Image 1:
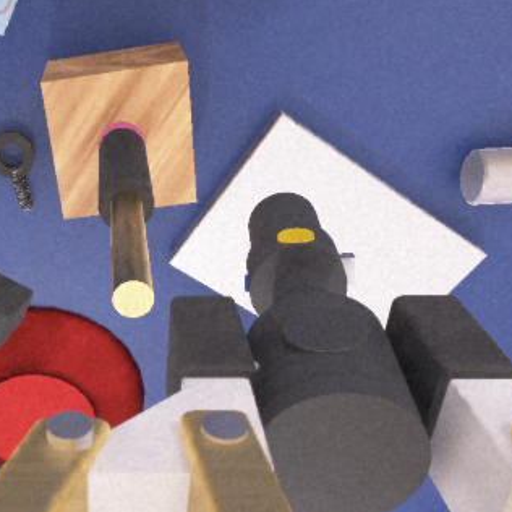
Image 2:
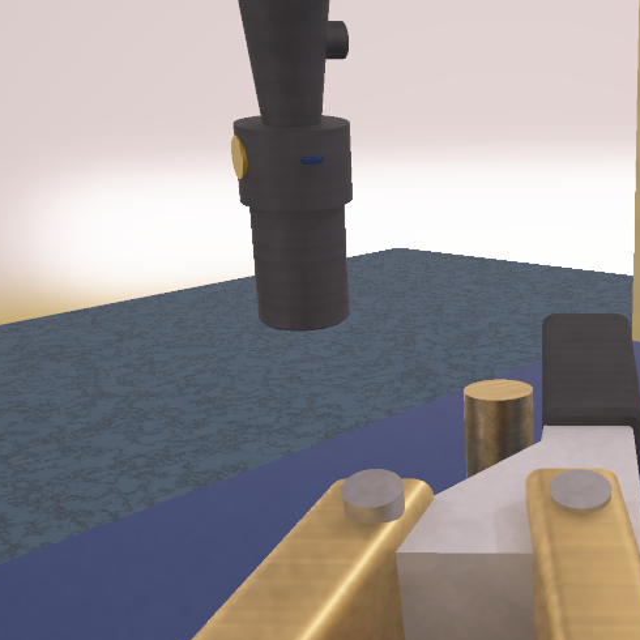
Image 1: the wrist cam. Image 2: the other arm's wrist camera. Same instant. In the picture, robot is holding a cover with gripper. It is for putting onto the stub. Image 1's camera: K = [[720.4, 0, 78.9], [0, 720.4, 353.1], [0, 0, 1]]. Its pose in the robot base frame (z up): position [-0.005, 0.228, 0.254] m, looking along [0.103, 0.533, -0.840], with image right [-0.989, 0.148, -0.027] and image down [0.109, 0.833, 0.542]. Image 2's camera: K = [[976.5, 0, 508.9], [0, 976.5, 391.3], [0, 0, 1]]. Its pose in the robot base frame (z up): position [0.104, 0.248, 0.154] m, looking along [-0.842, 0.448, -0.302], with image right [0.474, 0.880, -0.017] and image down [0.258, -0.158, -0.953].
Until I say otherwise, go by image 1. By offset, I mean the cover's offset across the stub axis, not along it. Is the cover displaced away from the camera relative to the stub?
No
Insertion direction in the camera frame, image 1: [0.03, -0.54, 0.84]
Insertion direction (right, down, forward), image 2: [0.02, 0.95, 0.30]
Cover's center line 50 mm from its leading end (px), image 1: [316, 366]
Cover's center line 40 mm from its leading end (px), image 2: [285, 22]
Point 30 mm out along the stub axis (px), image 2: [493, 148]
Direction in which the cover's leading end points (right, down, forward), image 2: [-0.02, 0.91, 0.40]
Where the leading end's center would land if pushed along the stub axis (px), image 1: [276, 212]
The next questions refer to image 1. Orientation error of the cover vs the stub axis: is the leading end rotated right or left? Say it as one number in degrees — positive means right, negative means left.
6
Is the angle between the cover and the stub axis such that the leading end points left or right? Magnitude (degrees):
Right, 6°
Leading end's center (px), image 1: [282, 223]
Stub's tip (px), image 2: [498, 389]
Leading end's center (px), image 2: [304, 316]
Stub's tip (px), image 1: [133, 299]
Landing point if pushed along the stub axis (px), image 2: [307, 353]
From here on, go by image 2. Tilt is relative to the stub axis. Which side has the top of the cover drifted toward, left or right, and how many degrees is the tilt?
Right, 2°
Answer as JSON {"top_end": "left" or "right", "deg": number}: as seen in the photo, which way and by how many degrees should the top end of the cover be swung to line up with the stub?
{"top_end": "left", "deg": 2}
